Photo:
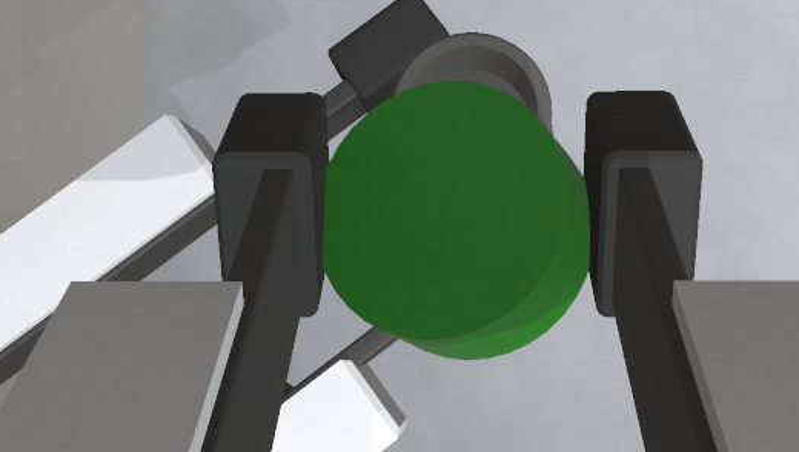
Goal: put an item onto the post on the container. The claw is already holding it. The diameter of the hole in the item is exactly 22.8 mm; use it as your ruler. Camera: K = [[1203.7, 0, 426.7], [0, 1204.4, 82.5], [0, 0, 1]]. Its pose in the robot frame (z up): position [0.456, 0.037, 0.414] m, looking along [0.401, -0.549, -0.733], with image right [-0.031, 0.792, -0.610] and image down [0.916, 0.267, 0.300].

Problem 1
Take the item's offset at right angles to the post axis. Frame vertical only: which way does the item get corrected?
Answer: Toward the top
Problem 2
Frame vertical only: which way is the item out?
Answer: Toward the bottom
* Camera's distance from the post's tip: 15.8 cm
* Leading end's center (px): (475, 235)
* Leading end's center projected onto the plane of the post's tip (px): (473, 249)
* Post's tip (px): (471, 109)
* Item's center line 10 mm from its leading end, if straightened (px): (476, 227)
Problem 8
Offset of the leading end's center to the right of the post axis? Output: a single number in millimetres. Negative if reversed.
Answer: 0.1
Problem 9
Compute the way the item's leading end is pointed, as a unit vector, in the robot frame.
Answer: [0.67, -0.10, -0.74]
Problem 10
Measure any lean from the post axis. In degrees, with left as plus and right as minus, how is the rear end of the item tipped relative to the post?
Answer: +19°
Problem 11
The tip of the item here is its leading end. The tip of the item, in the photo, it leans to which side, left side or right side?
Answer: right
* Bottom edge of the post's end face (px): (472, 186)
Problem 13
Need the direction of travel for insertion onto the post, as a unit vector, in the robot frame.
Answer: [0.58, -0.46, -0.67]
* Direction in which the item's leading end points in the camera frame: [0.35, 0.36, 0.87]
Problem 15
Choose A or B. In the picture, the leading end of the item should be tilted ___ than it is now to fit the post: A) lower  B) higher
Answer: B
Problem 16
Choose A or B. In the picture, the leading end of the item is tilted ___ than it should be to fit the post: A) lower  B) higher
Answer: A
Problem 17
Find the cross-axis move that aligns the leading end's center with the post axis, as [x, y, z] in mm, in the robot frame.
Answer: [-14.9, -6.9, -8.1]
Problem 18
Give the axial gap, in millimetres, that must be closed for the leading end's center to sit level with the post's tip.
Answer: Unclear from nearly end-on: probably 11 to 28 mm. A look from the side would settle it.
